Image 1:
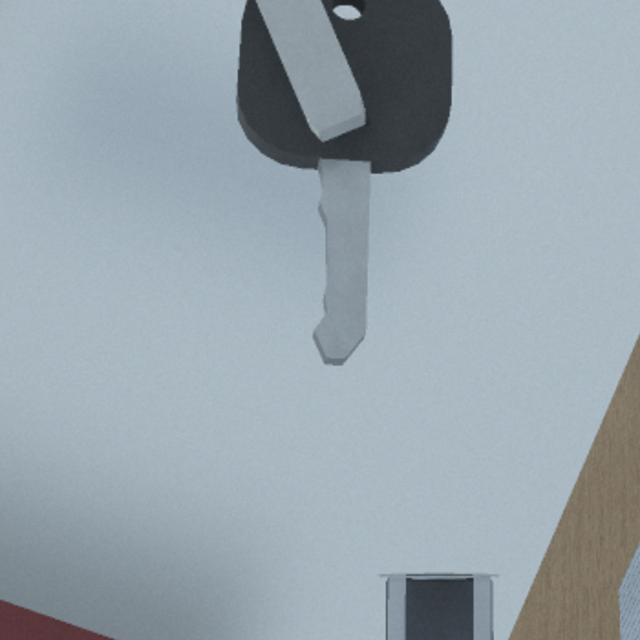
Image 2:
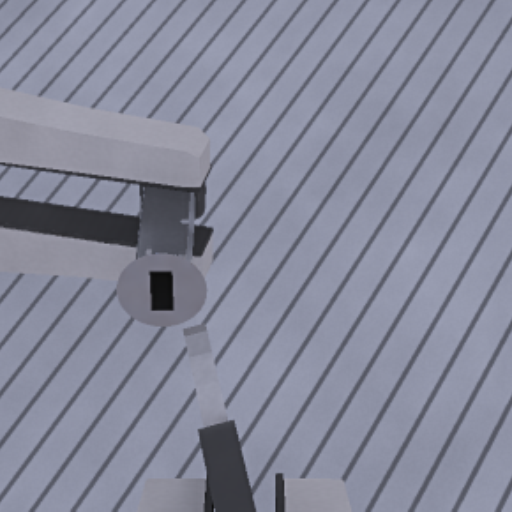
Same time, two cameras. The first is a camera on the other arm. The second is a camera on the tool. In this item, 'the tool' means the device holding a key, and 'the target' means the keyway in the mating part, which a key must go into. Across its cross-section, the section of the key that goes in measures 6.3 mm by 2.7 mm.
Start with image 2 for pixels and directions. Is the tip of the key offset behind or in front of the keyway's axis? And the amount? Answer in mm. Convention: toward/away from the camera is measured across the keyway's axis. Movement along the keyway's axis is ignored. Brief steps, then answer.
Image 2: tip at [195, 332], keyway at [161, 290]
Image 1: tip at [334, 361], keyway at [439, 575]
Let g be the gap along the axis, d the offset away from image 2's camera, and s the offset to the right in image 2
s ≈ 4.7 mm
In image 2 it looks 4.5 mm out along the axis: 0.63 g + 0.78 d - 0.01 s = 4.5
In image 1 it looks 21.9 mm out along the axis: 1.0 g + 0.04 s = 21.9
Solving: g = 21.7 mm, d = -11.7 mm
Answer: In front, 11.7 mm
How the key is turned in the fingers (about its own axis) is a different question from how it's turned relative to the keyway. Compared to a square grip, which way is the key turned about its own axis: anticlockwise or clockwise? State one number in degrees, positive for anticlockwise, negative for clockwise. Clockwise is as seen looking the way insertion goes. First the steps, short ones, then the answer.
Across its tip, its midline runs from [184, 335] to [206, 329]
Square in the fingers, that would run from [184, 333] to [206, 330]
So it's rolled about 10° anticlockwise
Answer: 10
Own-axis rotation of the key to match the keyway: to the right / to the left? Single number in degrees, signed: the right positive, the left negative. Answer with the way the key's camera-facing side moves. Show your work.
Across its tip, its midline runs from [184, 335] to [206, 329]
Matched to the keyway, that would run from [184, 333] to [206, 330]
So it's rolled about 9° to the left
Answer: 9
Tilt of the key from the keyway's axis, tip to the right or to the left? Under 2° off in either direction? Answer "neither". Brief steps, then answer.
Tip at [195, 332]
20 mm back along its center line: [223, 456]
If it were straight, that would be at [187, 458]
The difference has a component of 35.3 px to the right
At about 9.33 px/mm, that's 35.3 / 9.33 = 3.8 mm
Its back end leans asin(3.8 / 20) = 11° that way, so its tip points to the left
Answer: Left
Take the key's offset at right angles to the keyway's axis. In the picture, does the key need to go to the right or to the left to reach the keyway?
It needs to go to the left.
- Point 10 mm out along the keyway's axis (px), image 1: [439, 472]
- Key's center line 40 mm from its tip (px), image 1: [346, 31]
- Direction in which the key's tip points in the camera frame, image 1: [-0.01, 0.90, -0.43]
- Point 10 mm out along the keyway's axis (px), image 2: [157, 340]
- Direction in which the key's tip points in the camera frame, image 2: [-0.20, -0.39, 0.90]
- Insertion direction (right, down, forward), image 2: [-0.01, -0.40, 0.92]
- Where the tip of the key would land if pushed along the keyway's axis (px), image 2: [202, 221]
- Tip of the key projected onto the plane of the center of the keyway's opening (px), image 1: [330, 573]
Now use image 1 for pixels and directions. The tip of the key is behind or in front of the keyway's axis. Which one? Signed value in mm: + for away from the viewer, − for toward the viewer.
6.1
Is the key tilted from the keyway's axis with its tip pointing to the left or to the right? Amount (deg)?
Left, 1°
